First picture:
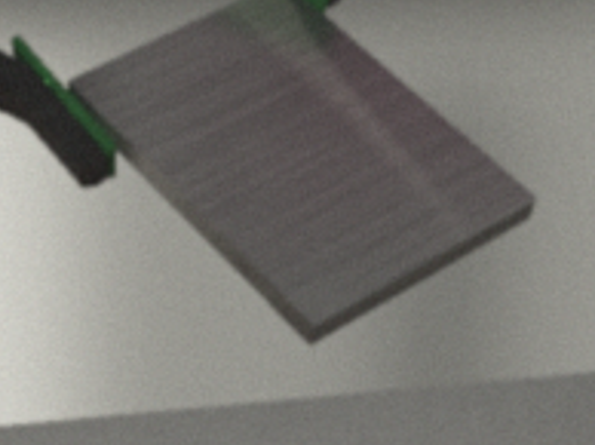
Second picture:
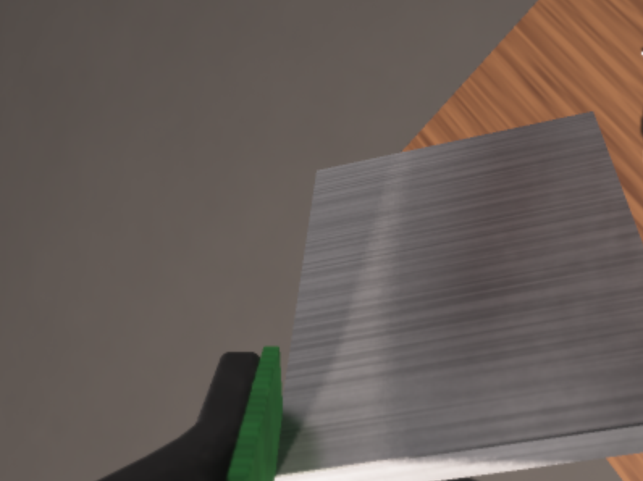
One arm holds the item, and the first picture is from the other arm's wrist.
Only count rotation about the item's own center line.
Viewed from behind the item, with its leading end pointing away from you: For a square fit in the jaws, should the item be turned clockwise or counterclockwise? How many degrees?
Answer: Clockwise, 15°

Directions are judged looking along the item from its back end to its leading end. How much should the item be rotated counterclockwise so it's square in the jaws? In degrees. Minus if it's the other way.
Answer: -15

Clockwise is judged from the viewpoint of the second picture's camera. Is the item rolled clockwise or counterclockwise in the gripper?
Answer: Counterclockwise

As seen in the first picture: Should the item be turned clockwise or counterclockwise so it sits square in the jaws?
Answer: Counterclockwise
